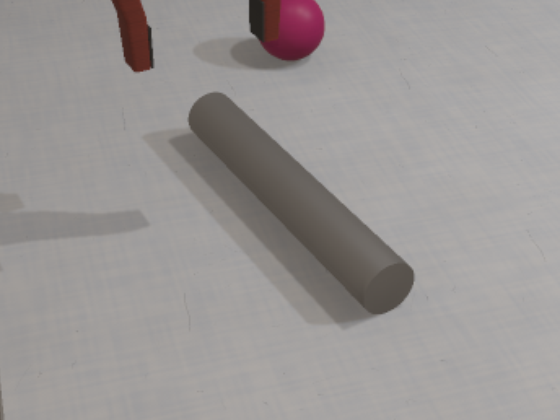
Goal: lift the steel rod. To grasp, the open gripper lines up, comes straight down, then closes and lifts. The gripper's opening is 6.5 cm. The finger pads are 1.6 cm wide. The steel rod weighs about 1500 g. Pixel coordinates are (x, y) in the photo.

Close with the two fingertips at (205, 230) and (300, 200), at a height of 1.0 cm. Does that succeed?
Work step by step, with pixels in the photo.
Way in: a finger hits the steel rod at (308, 176).
Answer: No.
